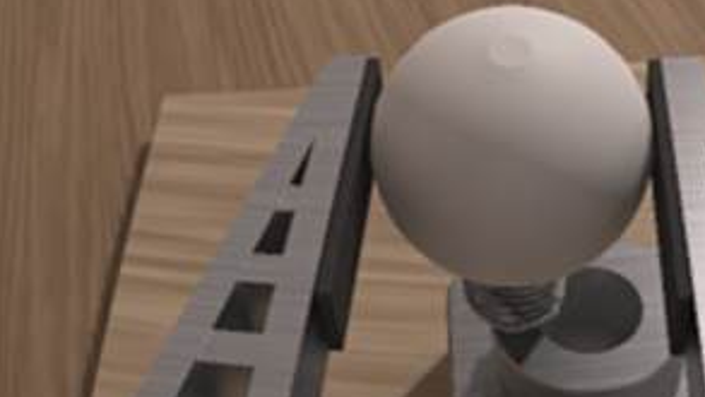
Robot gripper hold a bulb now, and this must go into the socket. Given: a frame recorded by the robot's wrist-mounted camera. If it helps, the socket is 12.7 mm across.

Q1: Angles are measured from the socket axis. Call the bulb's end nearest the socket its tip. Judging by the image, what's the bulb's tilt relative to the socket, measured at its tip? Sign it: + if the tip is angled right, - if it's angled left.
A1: -2°
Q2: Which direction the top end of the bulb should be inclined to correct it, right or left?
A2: It should be inclined to the left.
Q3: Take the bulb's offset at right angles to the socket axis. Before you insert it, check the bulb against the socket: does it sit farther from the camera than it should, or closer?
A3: Farther
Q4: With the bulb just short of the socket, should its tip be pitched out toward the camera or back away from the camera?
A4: Out toward the camera
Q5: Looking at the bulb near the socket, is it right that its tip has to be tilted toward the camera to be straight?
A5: Yes
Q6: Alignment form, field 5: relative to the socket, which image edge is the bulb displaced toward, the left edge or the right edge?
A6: Left edge
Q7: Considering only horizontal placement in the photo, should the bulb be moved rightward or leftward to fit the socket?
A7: It should be moved rightward.
